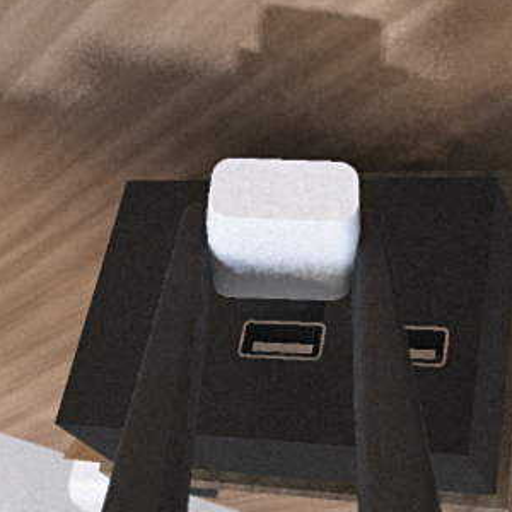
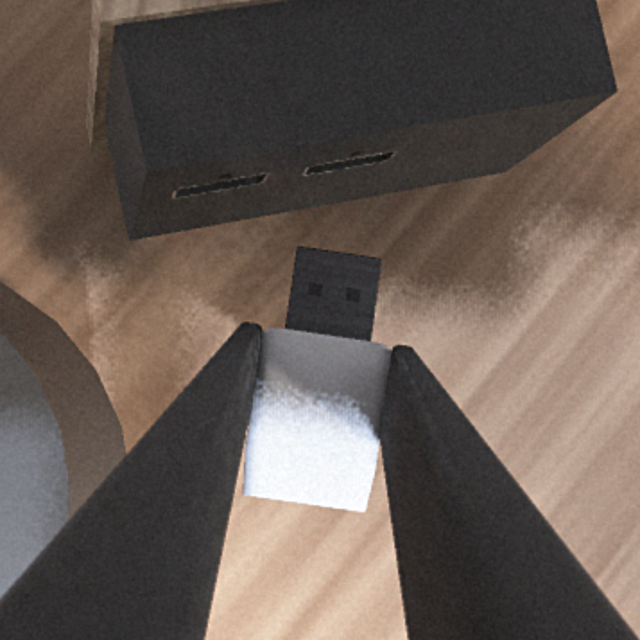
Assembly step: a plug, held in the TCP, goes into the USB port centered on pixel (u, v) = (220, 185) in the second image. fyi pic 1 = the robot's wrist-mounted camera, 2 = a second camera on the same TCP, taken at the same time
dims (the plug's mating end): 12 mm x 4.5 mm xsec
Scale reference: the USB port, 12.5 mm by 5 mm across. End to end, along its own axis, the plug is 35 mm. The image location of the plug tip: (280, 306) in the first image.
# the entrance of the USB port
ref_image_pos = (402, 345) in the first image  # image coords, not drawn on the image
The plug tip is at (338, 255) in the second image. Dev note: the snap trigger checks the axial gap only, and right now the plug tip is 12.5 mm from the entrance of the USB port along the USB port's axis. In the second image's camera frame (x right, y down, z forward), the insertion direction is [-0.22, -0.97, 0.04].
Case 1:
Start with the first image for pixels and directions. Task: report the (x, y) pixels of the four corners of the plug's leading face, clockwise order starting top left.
(238, 289), (323, 292), (323, 322), (236, 320)

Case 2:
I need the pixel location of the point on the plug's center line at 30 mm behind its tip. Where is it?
(284, 208)

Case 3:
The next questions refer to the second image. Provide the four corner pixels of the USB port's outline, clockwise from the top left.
(177, 189), (267, 173), (261, 182), (174, 198)

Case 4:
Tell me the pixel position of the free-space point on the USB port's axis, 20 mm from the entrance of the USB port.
(251, 327)

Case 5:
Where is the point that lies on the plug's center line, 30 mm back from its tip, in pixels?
(308, 468)

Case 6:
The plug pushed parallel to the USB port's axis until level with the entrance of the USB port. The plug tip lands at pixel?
(319, 168)

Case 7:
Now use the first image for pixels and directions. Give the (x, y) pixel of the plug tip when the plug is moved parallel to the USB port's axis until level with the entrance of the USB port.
(309, 340)

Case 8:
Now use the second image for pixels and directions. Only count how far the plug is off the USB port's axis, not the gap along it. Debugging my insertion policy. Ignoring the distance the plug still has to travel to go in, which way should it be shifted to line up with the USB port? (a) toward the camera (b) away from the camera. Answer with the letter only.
a

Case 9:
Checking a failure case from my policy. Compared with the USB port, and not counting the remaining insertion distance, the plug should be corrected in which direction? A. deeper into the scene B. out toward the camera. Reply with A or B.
B

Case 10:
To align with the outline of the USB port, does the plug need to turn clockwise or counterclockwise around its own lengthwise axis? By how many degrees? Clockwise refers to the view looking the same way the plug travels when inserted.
Clockwise, 9.0°

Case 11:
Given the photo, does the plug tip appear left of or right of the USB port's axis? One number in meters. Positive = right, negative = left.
0.0140

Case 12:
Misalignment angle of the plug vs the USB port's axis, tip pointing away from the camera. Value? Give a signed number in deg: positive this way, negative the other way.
4.3

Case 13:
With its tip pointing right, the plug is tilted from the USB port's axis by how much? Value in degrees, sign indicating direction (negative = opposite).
20.6

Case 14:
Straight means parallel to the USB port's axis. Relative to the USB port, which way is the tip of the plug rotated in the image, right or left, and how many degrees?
Right, 20.6 degrees
